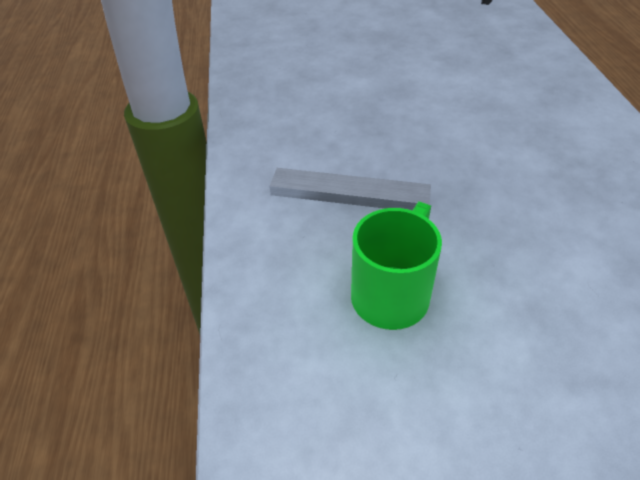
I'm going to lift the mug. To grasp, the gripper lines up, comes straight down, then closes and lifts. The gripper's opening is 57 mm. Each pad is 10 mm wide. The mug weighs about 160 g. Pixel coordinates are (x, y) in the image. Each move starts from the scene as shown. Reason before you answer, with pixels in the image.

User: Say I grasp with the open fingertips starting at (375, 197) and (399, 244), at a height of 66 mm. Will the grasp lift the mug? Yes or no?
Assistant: Way in: clear.
The fingers overlap it by 9 mm from their tips.
Width at the pads: 5 mm
Once gripped, the pads press on it about 5° from head-on.
Weight: about 160 g
Center of mass: (395, 268), 28 mm horizontally from the middle of where it's gripped
The pads can hold that.
Answer: Yes

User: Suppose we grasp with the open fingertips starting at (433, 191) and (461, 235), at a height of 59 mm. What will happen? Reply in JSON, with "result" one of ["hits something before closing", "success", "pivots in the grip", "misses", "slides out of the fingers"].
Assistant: Way in: clear.
Between the pads: nothing. They close 5 mm to the side of it.
Answer: {"result": "misses"}

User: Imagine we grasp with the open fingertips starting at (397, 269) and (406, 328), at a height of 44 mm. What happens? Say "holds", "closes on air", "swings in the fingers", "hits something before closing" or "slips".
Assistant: Way in: clear.
The fingers overlap it by 32 mm from their tips.
Width at the pads: 3 mm
Once gripped, the pads press on it about 10° from head-on.
Weight: about 160 g
Center of mass: (395, 268), 38 mm horizontally from the middle of where it's gripped
The pads can hold that.
Answer: holds
